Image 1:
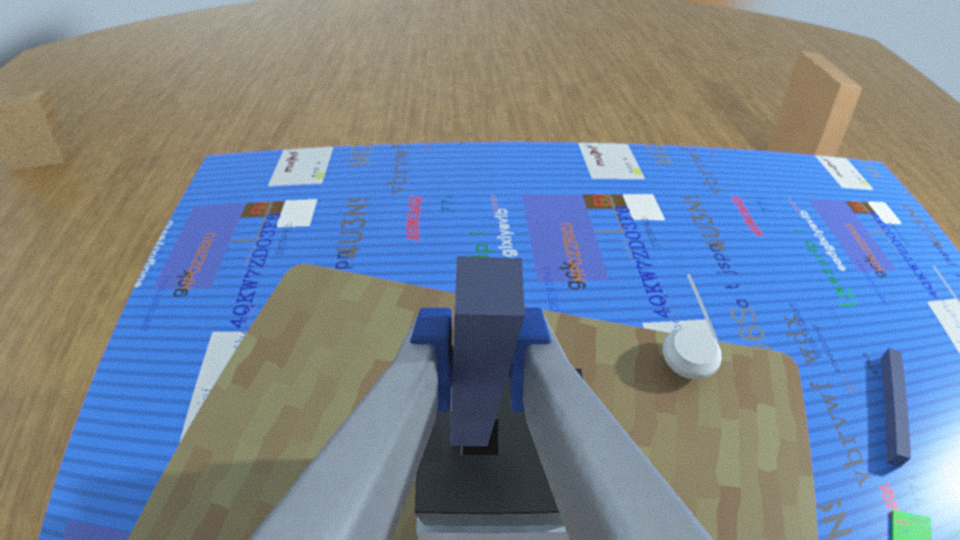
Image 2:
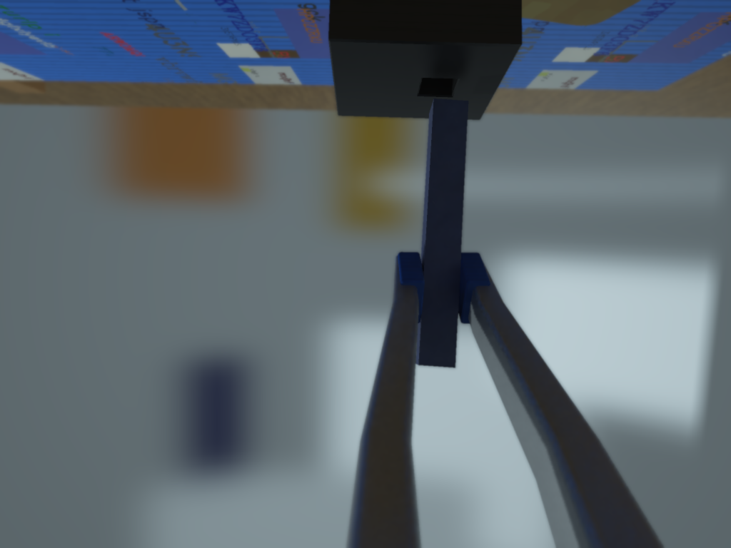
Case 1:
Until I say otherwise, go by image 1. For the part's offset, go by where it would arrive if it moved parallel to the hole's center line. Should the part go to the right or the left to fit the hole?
It should go to the right.
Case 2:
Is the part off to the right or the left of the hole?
It's off to the left.
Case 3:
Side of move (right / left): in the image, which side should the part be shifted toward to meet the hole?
Right
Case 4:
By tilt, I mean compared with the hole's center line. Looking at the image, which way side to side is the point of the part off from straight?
Left
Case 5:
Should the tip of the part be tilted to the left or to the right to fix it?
The tip should be tilted to the right.
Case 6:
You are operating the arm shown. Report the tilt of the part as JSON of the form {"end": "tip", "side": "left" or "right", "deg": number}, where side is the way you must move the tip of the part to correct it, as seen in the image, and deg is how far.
{"end": "tip", "side": "right", "deg": 2}
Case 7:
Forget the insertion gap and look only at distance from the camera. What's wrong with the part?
Too far from the camera.
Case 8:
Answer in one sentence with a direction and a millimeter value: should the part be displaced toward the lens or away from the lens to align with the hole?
It should be displaced 1.1 mm toward the lens.
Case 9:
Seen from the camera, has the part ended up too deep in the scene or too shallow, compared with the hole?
Too deep
